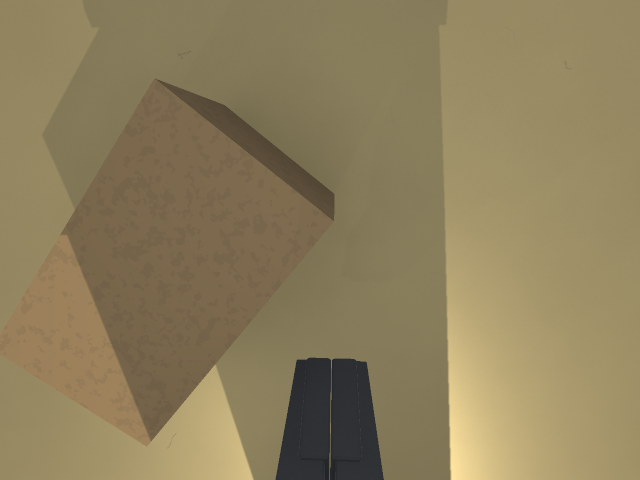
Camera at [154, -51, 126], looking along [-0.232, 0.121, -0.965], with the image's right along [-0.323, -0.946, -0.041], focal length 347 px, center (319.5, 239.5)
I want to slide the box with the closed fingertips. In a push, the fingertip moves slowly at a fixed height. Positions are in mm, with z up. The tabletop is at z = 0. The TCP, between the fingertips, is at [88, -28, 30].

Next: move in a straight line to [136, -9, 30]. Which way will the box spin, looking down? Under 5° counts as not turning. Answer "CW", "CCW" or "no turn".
CCW

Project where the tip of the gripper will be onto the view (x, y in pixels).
[216, 253]

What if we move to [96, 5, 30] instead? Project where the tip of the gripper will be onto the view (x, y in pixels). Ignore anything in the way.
[227, 378]

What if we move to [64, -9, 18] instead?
[303, 418]

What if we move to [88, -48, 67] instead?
[418, 461]
